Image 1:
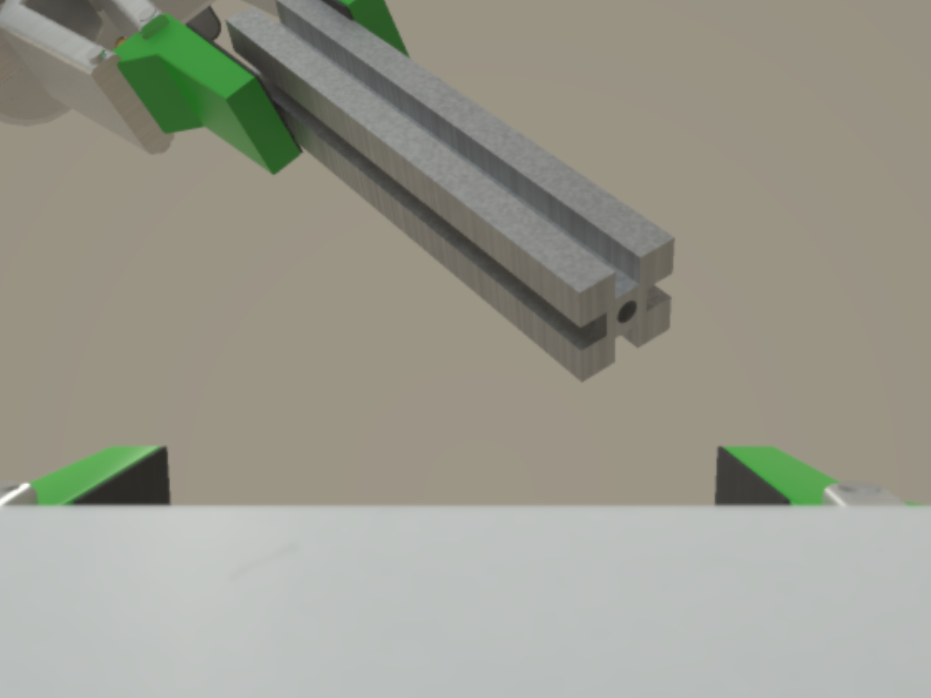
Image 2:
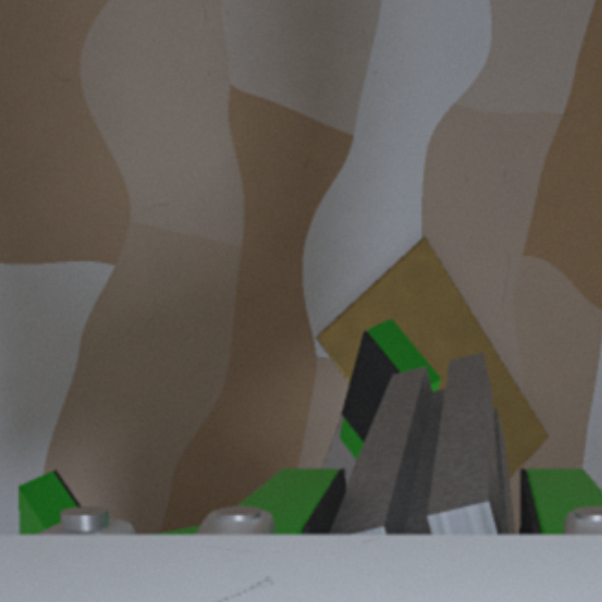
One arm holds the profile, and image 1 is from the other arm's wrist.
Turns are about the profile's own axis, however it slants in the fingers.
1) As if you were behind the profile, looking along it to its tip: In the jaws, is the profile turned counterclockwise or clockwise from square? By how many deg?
14° counterclockwise
